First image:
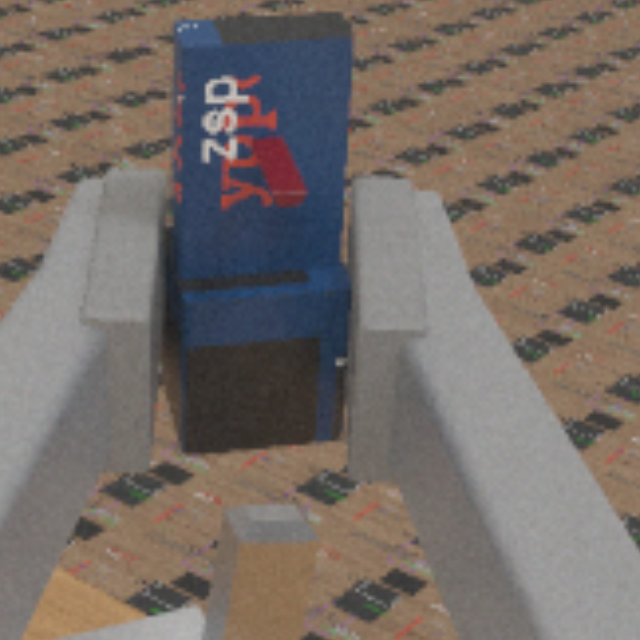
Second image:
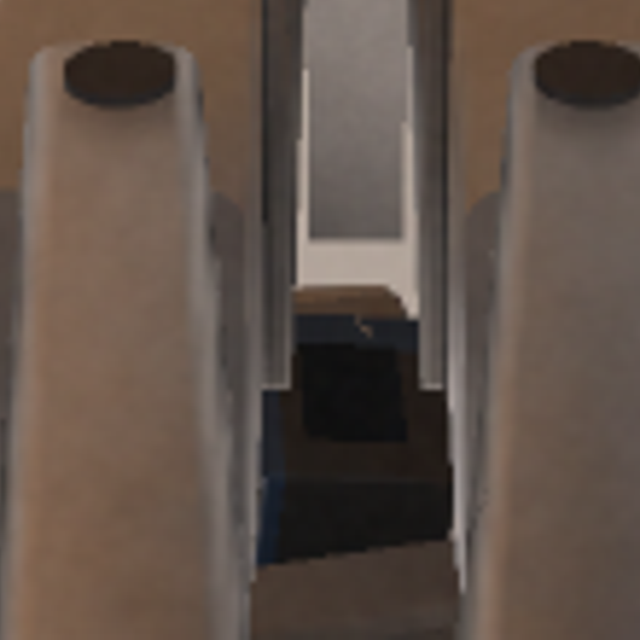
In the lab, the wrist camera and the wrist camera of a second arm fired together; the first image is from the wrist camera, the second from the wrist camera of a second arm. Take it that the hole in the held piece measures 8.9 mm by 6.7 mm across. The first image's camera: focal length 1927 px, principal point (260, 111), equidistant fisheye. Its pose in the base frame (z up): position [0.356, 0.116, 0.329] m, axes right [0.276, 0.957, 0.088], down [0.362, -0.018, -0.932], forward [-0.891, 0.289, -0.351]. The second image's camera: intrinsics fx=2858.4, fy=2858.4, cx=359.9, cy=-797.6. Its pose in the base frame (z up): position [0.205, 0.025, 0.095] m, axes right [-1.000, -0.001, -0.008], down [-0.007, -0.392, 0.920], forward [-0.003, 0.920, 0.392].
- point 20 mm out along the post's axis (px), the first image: (307, 331)
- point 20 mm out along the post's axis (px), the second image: (357, 422)

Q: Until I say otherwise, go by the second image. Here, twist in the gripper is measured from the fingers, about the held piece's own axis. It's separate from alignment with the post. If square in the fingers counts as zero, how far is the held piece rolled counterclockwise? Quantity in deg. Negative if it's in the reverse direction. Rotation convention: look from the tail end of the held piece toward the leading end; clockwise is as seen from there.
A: 13

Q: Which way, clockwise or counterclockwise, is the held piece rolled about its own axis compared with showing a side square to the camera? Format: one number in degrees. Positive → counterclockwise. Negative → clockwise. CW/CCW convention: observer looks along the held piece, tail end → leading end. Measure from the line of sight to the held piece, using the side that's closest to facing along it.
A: -9
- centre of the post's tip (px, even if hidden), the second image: (357, 207)

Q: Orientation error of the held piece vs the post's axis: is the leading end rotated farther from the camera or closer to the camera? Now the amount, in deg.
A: farther, 9°
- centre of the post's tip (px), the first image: (274, 512)
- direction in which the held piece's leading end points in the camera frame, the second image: [0.10, -0.95, -0.31]
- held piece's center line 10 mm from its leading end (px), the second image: (336, 515)
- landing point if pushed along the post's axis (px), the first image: (231, 515)
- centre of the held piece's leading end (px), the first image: (250, 409)
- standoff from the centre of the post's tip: 11.8 mm

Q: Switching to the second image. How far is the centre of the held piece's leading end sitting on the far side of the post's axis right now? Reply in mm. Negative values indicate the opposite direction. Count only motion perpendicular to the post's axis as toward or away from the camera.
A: -4.4

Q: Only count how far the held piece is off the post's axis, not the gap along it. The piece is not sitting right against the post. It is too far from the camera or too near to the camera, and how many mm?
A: Too near to the camera, by 4.4 mm.

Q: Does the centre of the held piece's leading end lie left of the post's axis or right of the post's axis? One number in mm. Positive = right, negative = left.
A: -0.4
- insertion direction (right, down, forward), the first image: [-0.15, 0.93, 0.32]
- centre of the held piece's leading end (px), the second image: (351, 391)
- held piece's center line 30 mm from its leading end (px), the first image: (260, 127)

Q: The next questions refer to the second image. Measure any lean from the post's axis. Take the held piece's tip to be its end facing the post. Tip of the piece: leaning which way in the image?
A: Right

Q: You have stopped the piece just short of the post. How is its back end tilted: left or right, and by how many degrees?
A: Left, 6°
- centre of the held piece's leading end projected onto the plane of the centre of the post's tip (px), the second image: (351, 261)

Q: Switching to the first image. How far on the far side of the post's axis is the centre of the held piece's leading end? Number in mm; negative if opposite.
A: -1.9

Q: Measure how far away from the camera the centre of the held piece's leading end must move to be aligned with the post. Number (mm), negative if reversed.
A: 1.9
